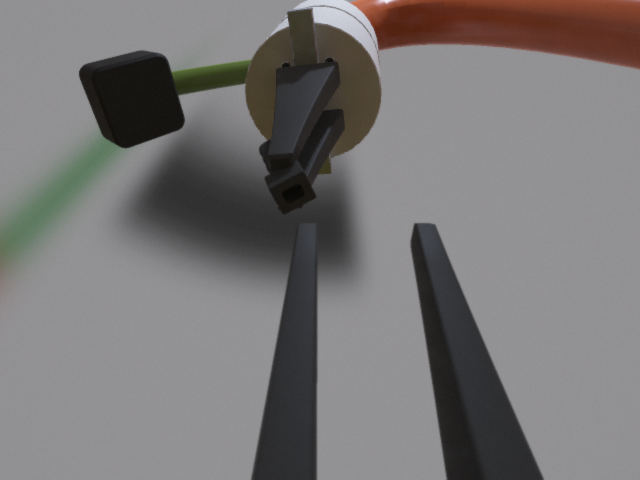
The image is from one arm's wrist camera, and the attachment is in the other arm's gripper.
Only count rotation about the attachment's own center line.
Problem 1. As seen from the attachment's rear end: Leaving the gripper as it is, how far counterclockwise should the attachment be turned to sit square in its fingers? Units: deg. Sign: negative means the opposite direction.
16

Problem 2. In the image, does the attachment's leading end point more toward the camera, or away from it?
toward

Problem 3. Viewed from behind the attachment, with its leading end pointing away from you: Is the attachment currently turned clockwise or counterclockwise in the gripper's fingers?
clockwise

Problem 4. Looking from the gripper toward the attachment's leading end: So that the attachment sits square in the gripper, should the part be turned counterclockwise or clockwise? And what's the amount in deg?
counterclockwise, 16 degrees

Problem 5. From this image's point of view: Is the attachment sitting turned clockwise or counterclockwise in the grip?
counterclockwise
